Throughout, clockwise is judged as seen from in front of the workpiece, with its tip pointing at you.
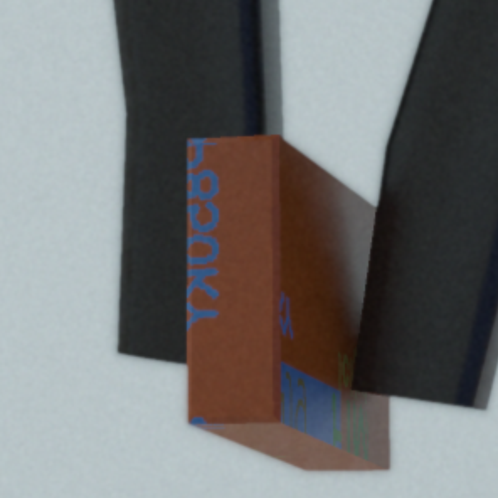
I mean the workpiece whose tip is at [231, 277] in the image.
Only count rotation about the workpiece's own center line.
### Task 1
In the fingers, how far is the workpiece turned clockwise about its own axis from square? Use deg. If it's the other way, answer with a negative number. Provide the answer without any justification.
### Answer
-9
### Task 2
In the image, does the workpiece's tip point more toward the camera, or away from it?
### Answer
Toward
